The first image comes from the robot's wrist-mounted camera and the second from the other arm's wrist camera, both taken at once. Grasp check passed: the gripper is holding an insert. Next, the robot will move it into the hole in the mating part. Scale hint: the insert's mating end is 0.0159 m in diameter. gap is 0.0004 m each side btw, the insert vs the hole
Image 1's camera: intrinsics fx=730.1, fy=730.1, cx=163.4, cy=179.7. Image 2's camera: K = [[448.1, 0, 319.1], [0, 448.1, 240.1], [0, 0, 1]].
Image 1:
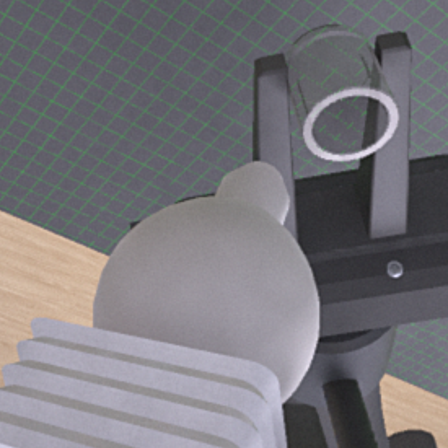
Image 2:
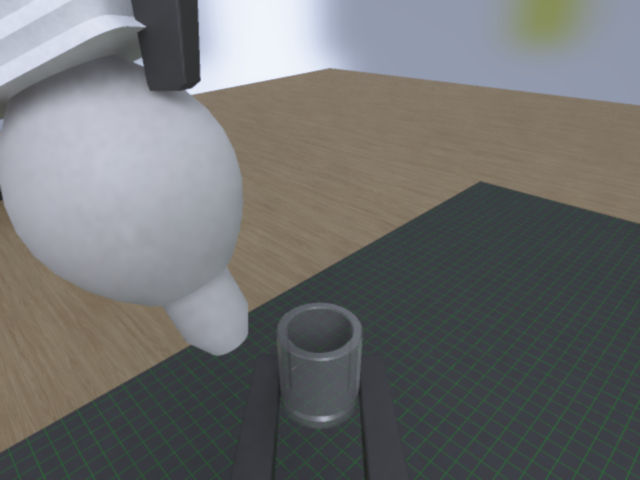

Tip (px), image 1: (261, 178)
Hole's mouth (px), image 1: (350, 126)
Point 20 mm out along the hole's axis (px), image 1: (374, 190)
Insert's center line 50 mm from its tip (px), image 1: (188, 354)
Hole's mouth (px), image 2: (319, 328)
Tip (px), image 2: (229, 340)
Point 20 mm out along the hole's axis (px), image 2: (319, 261)
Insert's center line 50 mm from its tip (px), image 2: (104, 142)
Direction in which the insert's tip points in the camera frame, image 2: [0.40, 0.84, 0.38]
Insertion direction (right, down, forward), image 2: [0.00, 0.87, 0.50]
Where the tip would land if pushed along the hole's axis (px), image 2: (230, 351)
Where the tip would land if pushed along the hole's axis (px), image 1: (259, 168)
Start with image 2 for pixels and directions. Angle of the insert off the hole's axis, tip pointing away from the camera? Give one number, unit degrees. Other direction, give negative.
-9
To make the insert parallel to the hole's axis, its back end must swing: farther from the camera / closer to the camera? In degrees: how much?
Closer, 9 degrees
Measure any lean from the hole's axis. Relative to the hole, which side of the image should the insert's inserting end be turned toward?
Left
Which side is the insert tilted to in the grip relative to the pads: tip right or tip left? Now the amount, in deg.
Right, 22 degrees
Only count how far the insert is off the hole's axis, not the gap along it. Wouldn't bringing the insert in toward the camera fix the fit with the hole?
No
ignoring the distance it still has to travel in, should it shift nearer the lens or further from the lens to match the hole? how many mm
further from the lens, 5 mm
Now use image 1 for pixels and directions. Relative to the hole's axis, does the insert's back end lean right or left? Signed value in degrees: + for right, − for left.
-22
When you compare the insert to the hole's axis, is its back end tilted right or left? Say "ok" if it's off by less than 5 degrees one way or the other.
Left
